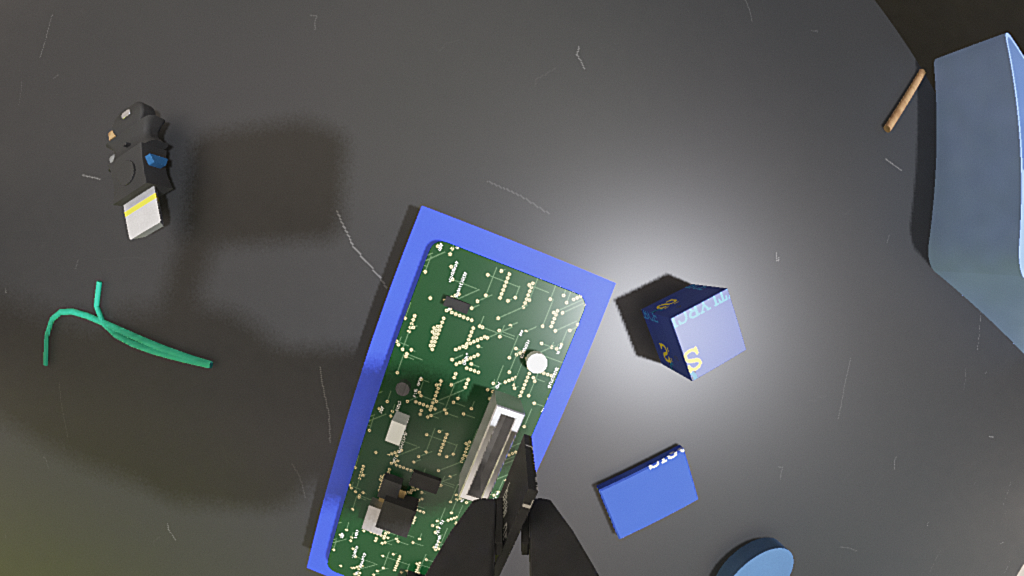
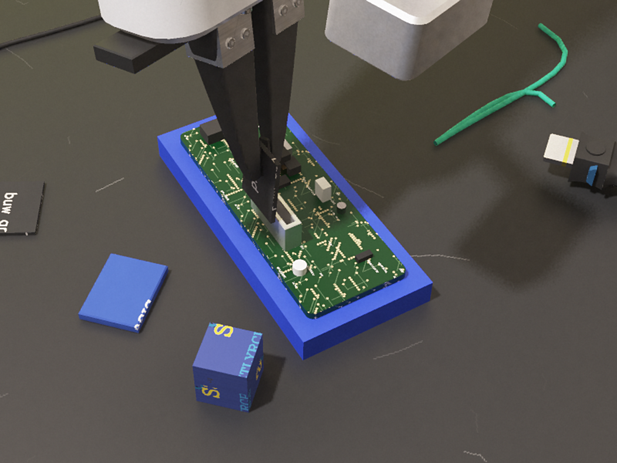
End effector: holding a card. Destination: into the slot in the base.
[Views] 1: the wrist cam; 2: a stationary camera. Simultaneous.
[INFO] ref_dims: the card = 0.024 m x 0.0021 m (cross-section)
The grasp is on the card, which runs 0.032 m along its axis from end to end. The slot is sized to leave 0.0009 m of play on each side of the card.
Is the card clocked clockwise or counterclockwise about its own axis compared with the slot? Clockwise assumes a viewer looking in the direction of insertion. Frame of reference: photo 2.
counterclockwise

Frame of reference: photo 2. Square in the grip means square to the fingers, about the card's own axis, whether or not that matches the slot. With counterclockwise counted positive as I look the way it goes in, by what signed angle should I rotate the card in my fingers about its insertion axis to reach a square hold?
20°

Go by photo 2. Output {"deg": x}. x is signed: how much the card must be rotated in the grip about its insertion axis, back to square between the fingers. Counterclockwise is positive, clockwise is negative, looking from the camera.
{"deg": 20}

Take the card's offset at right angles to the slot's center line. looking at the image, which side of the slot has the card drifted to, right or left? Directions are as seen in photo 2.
left

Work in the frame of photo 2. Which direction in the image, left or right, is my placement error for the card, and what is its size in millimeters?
Left, 7.2 mm

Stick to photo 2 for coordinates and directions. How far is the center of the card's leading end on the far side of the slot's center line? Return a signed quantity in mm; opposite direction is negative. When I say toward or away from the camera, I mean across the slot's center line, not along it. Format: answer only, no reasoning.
-1.4

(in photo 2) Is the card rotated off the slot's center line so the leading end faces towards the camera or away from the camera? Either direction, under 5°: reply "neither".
neither

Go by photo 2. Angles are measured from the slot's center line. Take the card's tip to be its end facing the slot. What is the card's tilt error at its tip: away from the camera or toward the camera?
The tip is off by 2° toward the camera.
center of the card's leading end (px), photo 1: [512, 472]
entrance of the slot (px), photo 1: [490, 458]
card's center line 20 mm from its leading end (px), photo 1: [512, 508]
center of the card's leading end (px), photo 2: [258, 205]
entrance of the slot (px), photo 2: [275, 202]
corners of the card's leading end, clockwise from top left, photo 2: [241, 187], [246, 186], [275, 222], [270, 224]
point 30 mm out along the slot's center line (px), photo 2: [274, 150]
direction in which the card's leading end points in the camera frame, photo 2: [-0.10, 0.70, 0.71]
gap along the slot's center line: 0.4 mm
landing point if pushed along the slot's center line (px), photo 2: [258, 205]
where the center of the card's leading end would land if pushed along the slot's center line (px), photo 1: [512, 472]
